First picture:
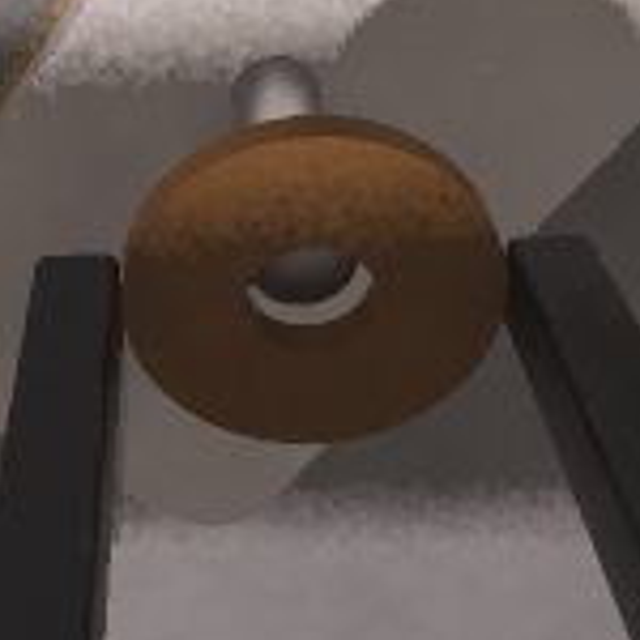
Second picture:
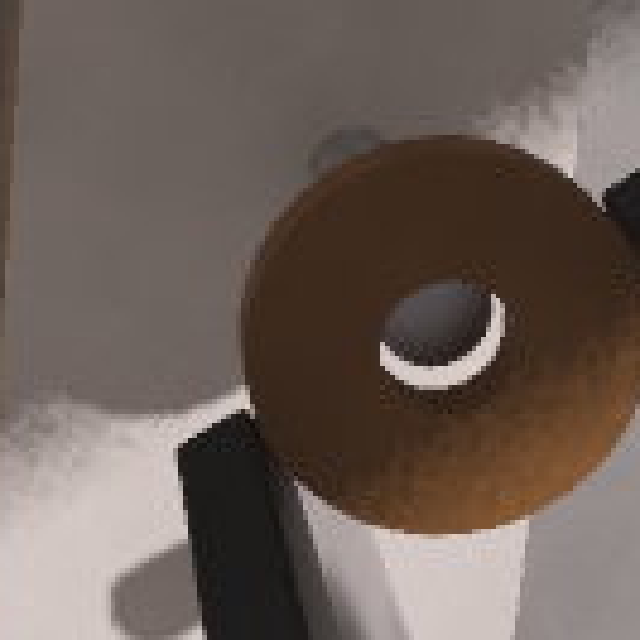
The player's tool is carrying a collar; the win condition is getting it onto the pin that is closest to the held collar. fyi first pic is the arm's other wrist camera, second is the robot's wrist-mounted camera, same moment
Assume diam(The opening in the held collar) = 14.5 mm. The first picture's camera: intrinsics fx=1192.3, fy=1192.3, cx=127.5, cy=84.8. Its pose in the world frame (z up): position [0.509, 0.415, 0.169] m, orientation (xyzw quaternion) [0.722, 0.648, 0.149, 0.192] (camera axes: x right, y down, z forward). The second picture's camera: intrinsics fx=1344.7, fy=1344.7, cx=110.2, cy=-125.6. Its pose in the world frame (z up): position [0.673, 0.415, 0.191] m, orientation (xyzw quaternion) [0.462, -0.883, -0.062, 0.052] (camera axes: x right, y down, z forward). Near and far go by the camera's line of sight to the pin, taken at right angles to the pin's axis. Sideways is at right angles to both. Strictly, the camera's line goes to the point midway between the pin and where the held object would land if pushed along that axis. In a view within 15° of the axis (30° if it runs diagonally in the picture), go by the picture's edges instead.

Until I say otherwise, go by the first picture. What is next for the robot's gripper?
It's lined up and straight, so guide it straight on.
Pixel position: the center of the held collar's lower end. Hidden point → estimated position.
[307, 274]
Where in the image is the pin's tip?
[302, 260]
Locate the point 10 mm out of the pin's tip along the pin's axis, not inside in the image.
[310, 315]
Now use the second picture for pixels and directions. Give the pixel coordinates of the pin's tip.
[433, 311]
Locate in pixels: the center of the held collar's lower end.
[436, 324]
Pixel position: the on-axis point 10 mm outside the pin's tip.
[460, 358]
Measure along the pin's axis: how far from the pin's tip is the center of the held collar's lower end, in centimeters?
0.27 cm
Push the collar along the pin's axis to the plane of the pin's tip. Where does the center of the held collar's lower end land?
[429, 312]
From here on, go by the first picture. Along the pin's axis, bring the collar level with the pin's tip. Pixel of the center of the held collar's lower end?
[305, 261]
